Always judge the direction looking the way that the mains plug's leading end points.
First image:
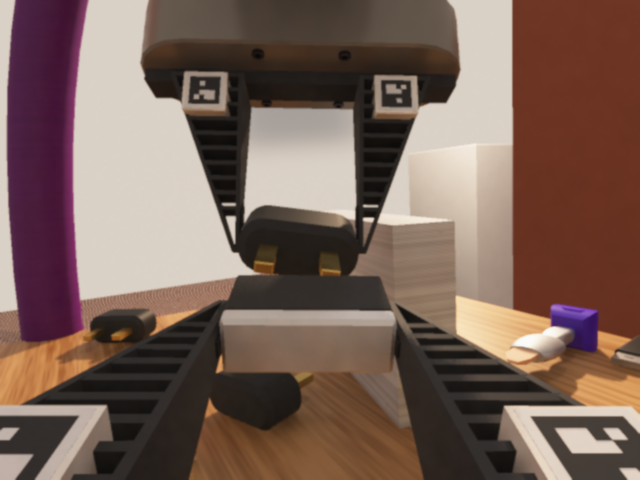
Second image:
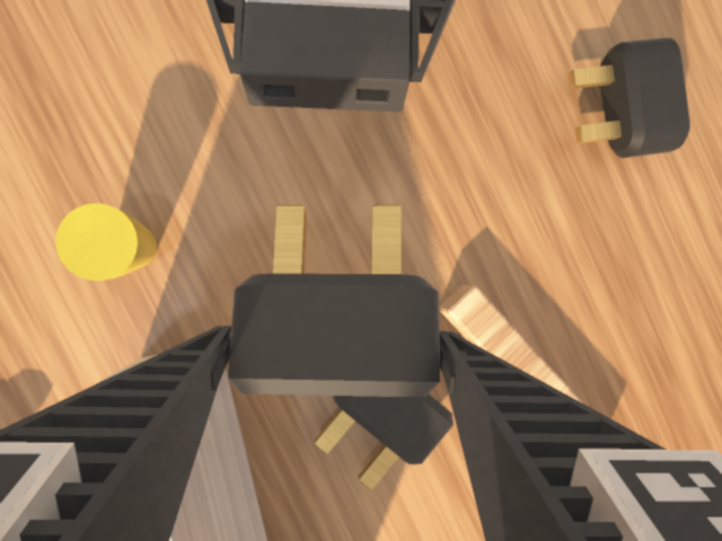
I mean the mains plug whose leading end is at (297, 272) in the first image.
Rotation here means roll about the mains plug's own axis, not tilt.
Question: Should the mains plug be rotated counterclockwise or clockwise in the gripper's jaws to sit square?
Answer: clockwise
